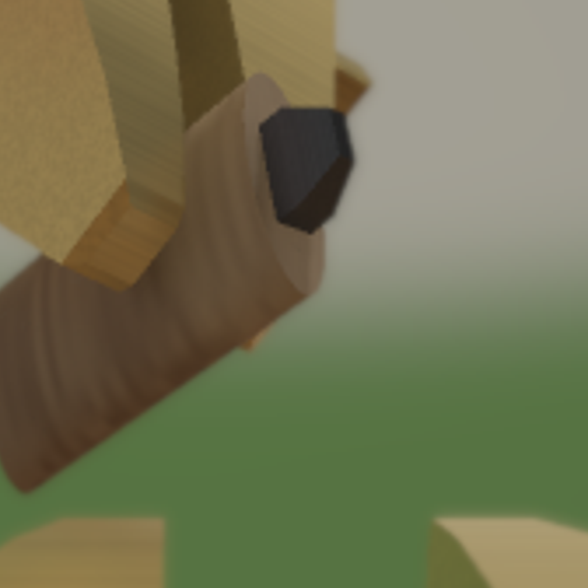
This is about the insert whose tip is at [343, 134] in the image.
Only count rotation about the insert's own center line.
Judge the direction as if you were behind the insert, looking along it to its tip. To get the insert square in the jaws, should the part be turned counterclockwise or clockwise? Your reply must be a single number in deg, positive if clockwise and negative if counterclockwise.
-9
